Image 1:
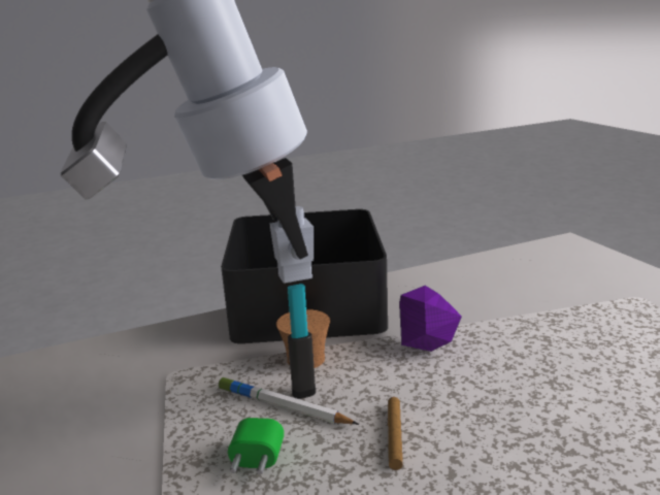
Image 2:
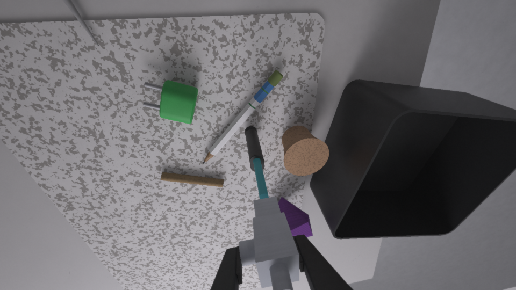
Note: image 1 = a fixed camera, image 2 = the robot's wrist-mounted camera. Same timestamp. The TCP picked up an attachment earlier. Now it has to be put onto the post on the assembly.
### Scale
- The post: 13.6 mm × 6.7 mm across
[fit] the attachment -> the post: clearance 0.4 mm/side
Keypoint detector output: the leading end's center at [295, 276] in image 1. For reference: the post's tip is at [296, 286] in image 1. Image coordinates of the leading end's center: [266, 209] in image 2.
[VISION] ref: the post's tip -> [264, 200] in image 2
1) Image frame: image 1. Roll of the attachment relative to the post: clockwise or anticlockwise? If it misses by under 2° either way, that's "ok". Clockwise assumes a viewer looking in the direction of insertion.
ok
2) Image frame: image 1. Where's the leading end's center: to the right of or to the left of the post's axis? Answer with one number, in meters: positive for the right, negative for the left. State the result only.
0.000
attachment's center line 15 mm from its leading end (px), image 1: [293, 259]
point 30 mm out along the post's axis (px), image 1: [293, 251]
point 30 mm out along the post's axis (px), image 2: [271, 236]
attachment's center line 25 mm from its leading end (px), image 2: [272, 241]
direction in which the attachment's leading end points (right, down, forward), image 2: [-0.13, -0.54, 0.83]
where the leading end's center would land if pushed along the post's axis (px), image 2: [264, 200]
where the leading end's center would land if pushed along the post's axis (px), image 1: [296, 286]
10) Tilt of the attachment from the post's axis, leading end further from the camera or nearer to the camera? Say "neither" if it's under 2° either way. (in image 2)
neither
